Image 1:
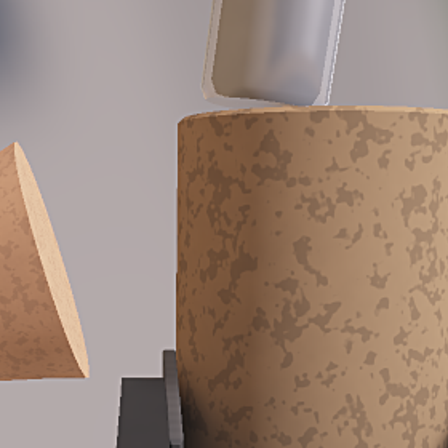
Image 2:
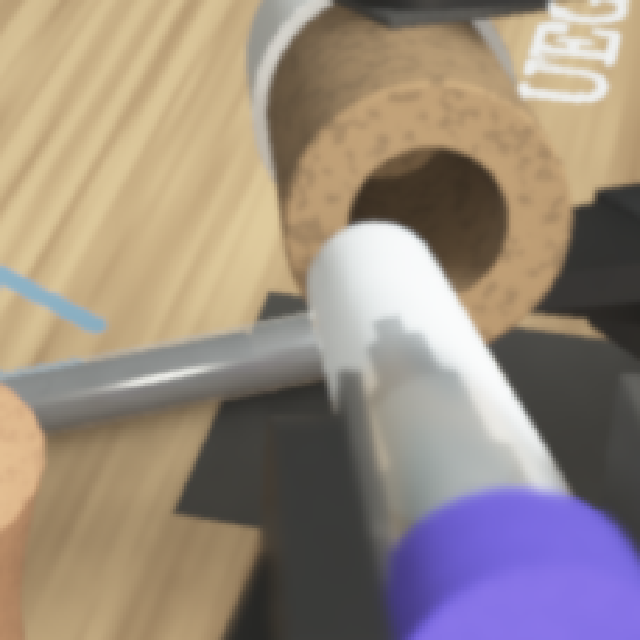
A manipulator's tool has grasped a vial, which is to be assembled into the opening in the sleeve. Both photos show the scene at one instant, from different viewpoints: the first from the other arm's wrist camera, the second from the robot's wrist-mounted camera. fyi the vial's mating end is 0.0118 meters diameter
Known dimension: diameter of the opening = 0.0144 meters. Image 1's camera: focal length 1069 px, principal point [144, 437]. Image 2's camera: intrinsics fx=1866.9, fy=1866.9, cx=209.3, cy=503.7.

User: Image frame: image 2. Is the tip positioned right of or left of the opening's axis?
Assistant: left

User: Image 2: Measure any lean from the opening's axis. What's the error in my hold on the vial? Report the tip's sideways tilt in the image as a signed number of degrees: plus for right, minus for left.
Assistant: -2.1°

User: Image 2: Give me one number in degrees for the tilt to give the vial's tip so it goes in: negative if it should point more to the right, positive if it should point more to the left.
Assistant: -2.1°

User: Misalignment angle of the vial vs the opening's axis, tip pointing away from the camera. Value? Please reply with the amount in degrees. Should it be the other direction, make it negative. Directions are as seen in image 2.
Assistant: +7.0

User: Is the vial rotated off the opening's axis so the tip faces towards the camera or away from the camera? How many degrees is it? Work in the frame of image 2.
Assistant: 7.0° away

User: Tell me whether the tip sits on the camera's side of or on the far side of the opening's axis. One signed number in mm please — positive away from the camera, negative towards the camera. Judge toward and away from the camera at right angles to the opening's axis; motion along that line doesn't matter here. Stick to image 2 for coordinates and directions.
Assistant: +3.2
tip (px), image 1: [262, 107]
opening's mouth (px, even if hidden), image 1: [324, 119]
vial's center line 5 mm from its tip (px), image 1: [270, 50]
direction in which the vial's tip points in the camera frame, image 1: [-0.13, 0.97, 0.20]
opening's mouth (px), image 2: [427, 225]
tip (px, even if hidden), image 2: [371, 286]
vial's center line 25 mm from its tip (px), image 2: [400, 357]
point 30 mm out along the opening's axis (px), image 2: [474, 352]
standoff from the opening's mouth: 1.5 mm
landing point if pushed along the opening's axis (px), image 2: [370, 280]
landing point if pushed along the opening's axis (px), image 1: [262, 123]

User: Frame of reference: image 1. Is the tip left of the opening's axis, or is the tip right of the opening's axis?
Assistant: left

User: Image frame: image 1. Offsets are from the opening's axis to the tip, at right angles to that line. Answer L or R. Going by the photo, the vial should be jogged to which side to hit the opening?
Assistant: R
